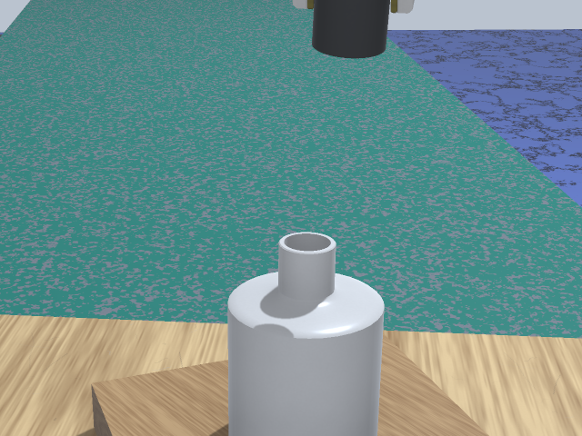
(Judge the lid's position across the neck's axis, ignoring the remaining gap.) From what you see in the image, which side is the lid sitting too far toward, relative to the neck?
The right
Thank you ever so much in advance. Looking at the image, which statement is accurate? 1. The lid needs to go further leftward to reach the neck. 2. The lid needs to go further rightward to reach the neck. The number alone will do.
1
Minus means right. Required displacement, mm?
12.6 mm
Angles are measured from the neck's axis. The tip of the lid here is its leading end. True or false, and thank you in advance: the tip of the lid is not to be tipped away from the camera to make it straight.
True
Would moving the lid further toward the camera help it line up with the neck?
Yes
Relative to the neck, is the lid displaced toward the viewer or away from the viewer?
Away from the viewer
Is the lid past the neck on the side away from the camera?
Yes
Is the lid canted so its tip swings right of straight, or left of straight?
Left
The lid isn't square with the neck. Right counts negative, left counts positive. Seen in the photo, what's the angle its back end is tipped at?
-2°
